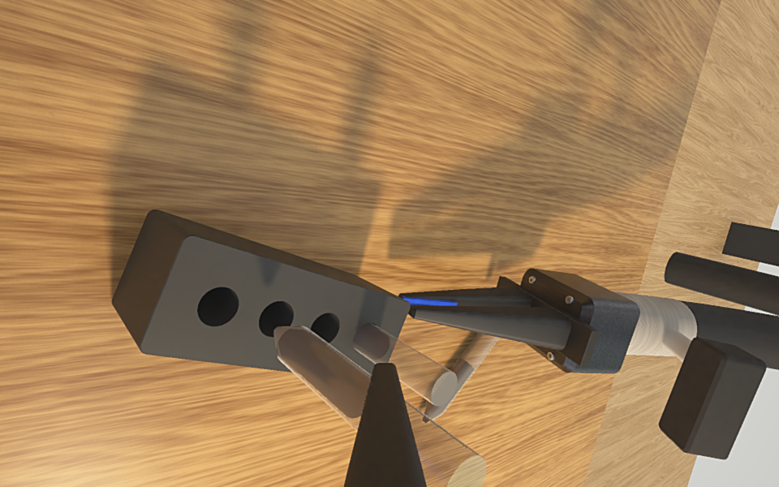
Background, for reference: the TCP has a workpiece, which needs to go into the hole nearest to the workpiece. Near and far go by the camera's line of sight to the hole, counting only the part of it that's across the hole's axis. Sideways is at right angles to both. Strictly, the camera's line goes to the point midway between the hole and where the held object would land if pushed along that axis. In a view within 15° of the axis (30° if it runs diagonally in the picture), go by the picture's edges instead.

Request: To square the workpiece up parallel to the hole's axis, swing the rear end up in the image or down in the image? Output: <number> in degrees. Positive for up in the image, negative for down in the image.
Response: 0

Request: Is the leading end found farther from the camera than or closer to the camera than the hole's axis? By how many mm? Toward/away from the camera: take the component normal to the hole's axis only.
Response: closer, 4.5 mm

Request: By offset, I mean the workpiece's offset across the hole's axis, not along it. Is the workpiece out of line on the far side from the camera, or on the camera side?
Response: On the camera side, 4.5 mm.

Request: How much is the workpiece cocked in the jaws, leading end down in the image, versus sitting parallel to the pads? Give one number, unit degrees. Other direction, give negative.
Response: 0
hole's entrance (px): (276, 319)
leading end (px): (278, 331)
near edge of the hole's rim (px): (264, 309)
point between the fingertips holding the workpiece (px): (384, 408)
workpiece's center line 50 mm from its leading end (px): (357, 396)
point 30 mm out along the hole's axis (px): (316, 350)
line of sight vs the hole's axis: 36°
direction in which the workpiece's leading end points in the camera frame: [-0.63, -0.24, 0.74]
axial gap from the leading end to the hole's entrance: 12.0 mm
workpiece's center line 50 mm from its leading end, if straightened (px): (357, 396)
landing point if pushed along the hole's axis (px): (263, 319)
